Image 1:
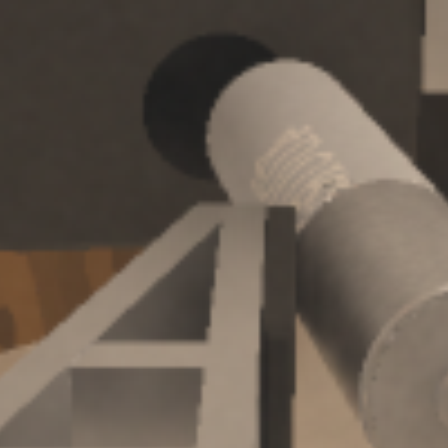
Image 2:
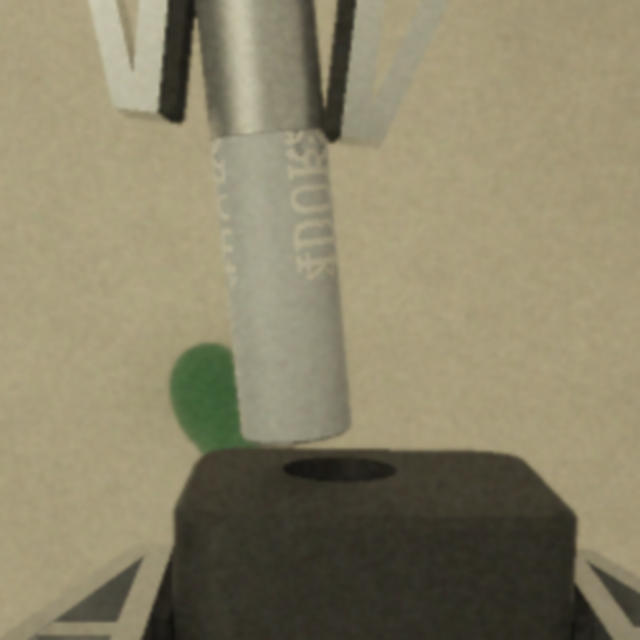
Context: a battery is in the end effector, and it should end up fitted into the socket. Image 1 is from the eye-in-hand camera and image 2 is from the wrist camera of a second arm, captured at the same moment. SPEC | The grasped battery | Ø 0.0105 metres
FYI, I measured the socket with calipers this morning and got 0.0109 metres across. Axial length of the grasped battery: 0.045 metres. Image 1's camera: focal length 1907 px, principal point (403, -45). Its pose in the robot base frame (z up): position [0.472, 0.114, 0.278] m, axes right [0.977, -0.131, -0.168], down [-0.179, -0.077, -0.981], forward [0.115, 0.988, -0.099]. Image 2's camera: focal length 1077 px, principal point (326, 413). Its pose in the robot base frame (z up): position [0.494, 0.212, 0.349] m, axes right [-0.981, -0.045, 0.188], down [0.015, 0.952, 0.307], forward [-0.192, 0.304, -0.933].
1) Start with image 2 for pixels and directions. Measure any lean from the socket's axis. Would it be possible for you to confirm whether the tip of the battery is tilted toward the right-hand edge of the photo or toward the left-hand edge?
It is tilted toward the right-hand edge.

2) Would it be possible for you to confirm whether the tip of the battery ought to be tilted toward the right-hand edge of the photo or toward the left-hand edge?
It ought to be tilted toward the left-hand edge.

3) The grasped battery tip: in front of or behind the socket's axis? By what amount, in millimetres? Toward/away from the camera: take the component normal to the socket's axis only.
behind, 0.9 mm

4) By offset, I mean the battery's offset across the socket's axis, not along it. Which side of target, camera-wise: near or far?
Far.

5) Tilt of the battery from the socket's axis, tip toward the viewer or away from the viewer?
away

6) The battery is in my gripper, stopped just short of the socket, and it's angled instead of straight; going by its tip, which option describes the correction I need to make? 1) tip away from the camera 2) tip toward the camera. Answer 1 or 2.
2
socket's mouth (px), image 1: (220, 107)
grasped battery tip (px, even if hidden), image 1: (281, 132)
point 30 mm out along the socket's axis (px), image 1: (253, 266)
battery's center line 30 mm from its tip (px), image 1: (392, 285)
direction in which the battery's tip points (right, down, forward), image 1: [-0.26, -0.19, 0.95]
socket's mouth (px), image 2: (339, 468)
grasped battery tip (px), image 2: (298, 433)
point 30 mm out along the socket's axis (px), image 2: (346, 143)
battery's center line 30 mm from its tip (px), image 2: (265, 107)
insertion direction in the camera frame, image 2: [-0.02, 0.99, 0.17]
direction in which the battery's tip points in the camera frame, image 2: [0.09, 0.98, 0.20]
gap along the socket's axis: 3.2 mm
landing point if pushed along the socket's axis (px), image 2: (297, 466)
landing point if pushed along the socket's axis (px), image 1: (276, 119)

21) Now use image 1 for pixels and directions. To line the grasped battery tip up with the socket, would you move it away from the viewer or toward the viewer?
toward

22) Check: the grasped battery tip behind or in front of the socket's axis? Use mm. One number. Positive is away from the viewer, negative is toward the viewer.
1.8
